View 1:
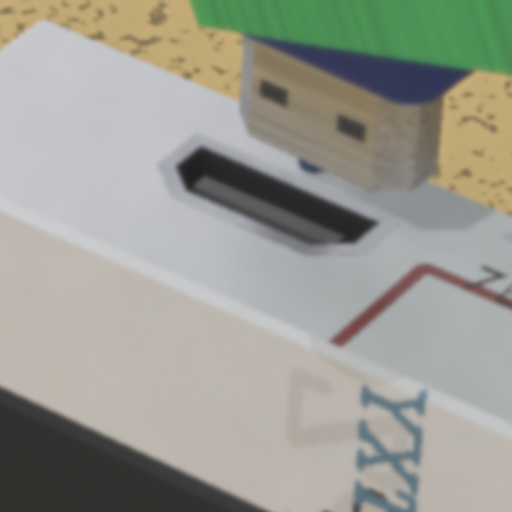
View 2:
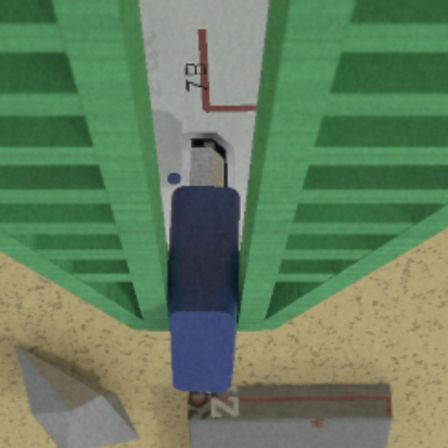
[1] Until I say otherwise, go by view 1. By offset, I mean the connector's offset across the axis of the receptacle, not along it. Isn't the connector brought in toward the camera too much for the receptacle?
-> Yes
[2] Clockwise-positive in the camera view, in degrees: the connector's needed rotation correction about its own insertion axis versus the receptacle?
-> -2°
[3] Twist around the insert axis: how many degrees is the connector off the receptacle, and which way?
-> 2°, clockwise
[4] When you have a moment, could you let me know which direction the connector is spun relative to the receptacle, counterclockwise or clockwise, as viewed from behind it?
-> Clockwise
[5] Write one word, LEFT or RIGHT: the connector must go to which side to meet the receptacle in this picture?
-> LEFT
